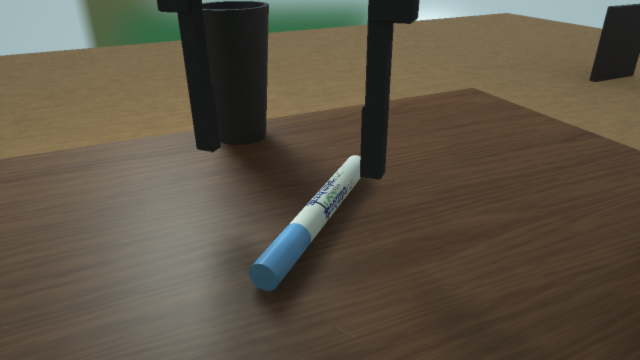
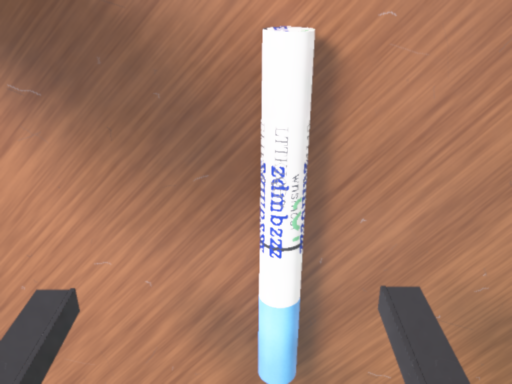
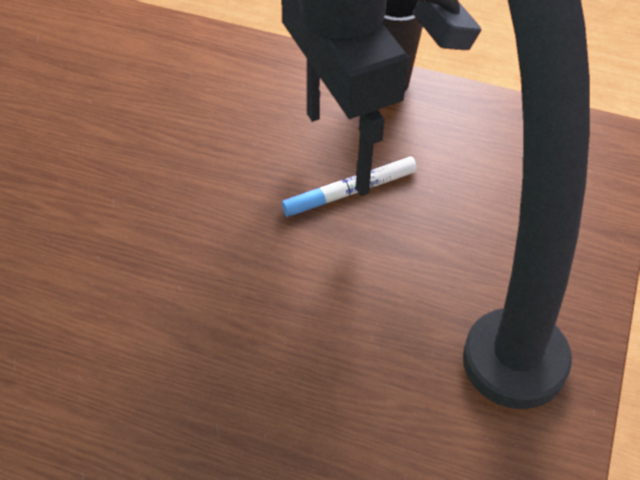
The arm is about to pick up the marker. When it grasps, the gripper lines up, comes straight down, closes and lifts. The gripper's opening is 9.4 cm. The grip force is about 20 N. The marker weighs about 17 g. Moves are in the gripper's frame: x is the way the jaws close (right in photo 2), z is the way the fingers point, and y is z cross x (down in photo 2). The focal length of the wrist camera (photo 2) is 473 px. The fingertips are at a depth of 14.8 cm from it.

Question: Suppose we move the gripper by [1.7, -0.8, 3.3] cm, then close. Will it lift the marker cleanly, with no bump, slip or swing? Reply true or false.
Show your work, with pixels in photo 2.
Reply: Open fingertips: [151, 224] and [406, 222]
Their height above the table: 0.8 cm
Way in: clear.
The fingers overlap it by 0.8 cm from their tips.
Width at the pads: 1.5 cm
Once gripped, the pads press on it head-on.
Weight: about 17 g
Center of mass: [281, 229], 0.2 cm horizontally from the middle of where it's gripped
The pads can hold that.
Answer: true

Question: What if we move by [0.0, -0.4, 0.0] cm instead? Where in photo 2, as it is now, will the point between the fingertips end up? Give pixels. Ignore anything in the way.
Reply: [227, 287]

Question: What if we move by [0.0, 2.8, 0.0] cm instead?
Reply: [231, 366]

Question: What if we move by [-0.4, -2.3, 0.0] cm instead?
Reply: [210, 232]
